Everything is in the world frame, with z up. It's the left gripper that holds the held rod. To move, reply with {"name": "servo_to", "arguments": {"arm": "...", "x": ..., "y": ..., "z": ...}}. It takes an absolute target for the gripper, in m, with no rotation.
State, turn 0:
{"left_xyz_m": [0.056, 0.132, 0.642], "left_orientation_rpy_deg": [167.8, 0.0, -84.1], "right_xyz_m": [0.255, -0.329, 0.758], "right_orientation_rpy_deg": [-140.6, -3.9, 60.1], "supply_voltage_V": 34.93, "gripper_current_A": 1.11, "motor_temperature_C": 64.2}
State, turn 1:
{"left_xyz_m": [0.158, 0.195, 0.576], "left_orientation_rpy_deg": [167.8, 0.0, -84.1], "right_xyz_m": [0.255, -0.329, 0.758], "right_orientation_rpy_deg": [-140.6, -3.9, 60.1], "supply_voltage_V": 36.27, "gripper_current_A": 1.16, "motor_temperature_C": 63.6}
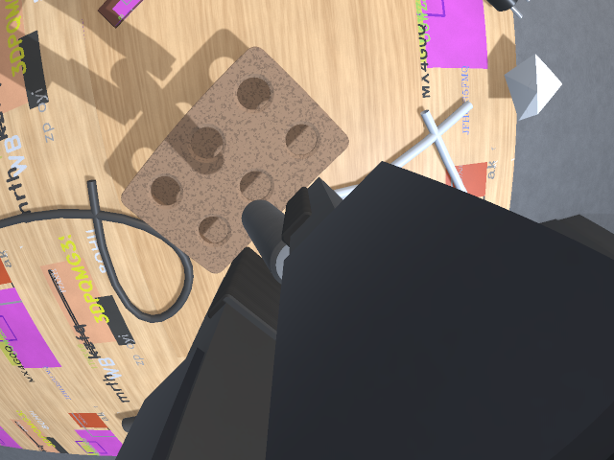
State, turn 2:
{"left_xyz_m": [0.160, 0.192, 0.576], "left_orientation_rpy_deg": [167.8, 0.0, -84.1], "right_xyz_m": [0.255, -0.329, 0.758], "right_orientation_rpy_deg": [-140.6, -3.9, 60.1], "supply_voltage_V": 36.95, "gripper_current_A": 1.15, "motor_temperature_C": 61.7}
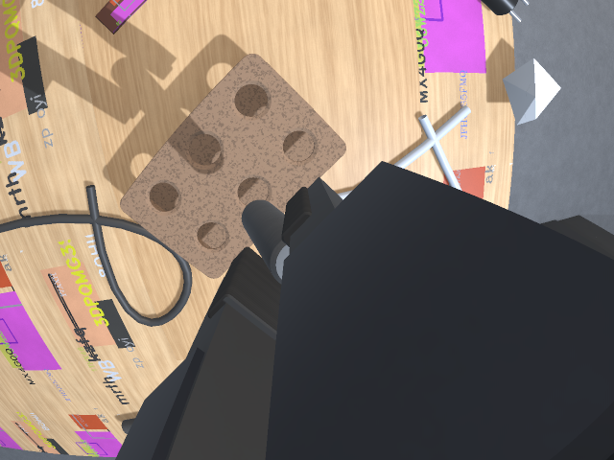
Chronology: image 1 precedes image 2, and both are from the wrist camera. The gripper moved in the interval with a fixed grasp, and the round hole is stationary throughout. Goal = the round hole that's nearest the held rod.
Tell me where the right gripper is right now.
[0.255, -0.329, 0.758]
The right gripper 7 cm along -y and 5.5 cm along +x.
{"name": "servo_to", "arguments": {"arm": "right", "x": 0.310, "y": -0.399, "z": 0.758}}
